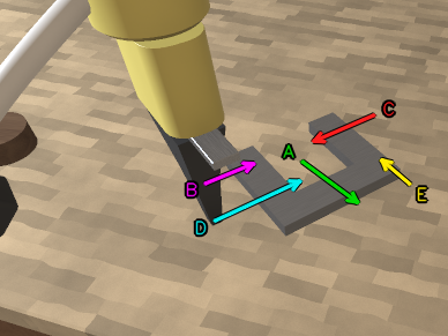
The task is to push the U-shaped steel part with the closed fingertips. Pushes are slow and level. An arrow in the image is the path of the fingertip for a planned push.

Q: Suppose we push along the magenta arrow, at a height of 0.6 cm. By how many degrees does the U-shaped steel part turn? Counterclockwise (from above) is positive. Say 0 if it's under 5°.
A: -9

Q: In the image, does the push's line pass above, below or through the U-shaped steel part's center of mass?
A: Above it

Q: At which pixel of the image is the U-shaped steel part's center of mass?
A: (317, 173)

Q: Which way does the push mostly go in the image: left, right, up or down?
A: right

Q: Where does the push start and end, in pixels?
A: From (205, 183) to (253, 163)
